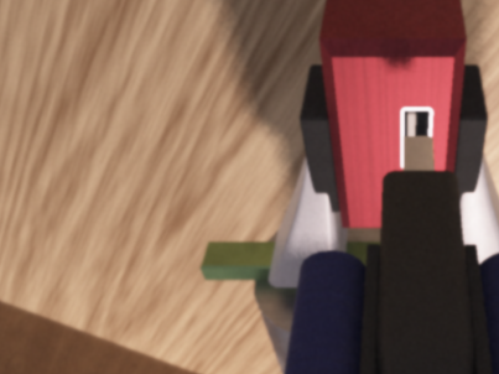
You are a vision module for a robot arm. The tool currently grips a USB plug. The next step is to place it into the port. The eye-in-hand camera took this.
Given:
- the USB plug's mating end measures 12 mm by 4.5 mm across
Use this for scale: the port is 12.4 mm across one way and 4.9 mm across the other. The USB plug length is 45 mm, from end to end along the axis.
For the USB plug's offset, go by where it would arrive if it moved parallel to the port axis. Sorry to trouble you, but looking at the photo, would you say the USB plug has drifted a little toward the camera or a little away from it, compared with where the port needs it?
toward
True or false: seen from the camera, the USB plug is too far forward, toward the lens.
True
